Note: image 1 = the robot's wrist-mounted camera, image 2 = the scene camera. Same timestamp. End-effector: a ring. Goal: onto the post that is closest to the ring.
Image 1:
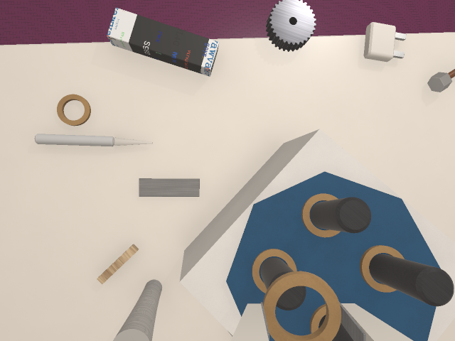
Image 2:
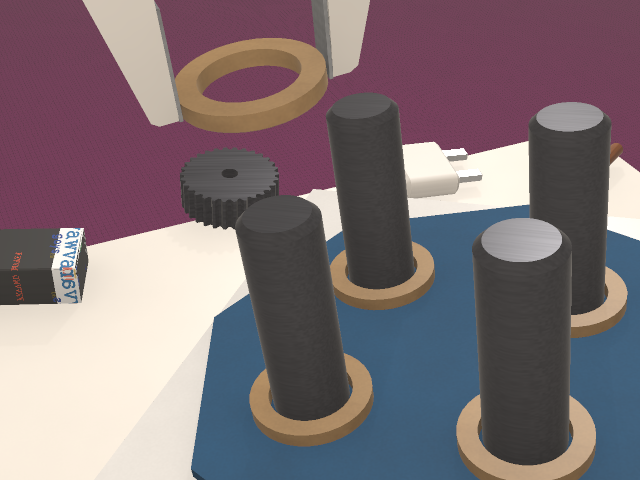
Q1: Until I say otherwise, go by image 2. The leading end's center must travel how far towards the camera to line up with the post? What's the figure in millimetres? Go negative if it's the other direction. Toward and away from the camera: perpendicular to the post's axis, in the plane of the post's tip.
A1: 0.3

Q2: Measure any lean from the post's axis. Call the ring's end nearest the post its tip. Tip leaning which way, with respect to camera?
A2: Away from the camera.

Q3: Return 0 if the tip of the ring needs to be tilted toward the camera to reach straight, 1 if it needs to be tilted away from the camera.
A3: 0

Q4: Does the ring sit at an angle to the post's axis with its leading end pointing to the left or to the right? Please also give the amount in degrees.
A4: right, 1°

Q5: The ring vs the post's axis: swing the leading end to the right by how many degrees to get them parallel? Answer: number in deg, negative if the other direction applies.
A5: -1
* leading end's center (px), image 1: (300, 309)
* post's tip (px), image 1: (288, 291)
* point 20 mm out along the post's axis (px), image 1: (295, 302)
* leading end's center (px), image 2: (252, 91)
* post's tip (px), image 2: (276, 213)
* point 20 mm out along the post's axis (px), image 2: (262, 136)
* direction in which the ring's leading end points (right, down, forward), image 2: [0.14, 0.77, 0.62]
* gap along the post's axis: 30.7 mm
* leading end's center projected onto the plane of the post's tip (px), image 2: (275, 212)
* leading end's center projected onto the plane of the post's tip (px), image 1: (287, 291)
